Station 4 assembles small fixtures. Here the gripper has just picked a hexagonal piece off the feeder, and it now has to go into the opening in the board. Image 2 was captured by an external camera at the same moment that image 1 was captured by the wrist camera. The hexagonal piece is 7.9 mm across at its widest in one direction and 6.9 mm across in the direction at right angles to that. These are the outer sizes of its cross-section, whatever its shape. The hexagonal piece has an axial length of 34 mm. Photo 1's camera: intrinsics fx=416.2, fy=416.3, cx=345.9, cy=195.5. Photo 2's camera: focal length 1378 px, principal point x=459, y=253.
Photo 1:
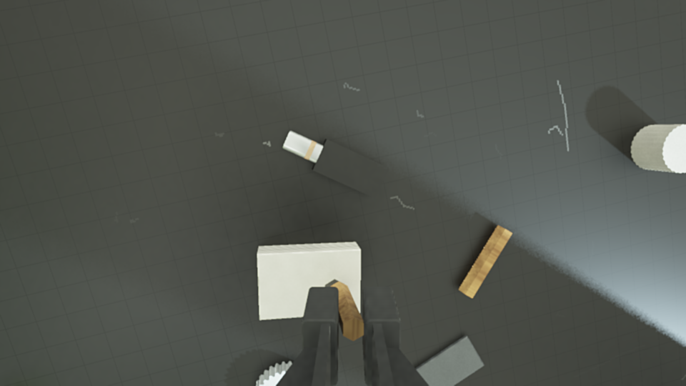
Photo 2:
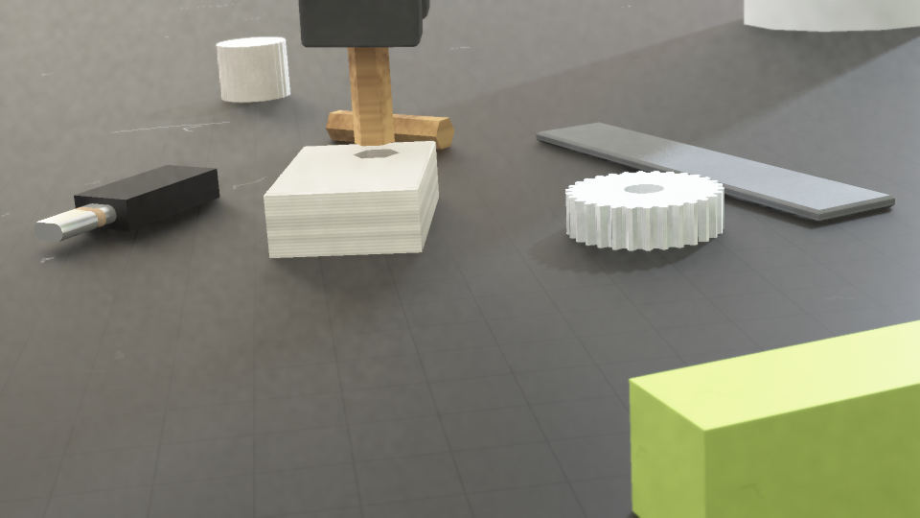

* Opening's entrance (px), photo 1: x=334, y=289
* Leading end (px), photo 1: x=339, y=290
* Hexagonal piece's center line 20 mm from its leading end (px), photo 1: x=346, y=311
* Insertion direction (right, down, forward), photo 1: [-0.15, -0.15, 0.98]
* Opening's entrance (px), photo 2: x=376, y=153
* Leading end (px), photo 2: x=374, y=142
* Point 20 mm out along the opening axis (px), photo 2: x=368, y=51
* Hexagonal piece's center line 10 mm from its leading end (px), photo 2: x=371, y=91
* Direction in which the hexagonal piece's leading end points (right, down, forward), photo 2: [0.05, 0.96, 0.27]
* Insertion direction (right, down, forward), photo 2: [0.06, 0.96, 0.27]
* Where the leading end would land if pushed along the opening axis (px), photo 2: x=375, y=152
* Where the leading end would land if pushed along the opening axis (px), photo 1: x=338, y=288

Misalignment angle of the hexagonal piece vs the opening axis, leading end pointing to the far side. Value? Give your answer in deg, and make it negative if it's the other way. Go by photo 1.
0

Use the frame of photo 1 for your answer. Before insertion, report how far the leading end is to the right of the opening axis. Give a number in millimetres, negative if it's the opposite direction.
+1.5

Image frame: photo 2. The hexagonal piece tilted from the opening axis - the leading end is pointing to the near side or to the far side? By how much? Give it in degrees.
0°

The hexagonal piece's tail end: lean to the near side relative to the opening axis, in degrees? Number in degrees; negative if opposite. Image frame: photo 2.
0

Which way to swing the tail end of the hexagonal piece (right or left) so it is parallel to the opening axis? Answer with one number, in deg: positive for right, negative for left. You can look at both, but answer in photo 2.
0
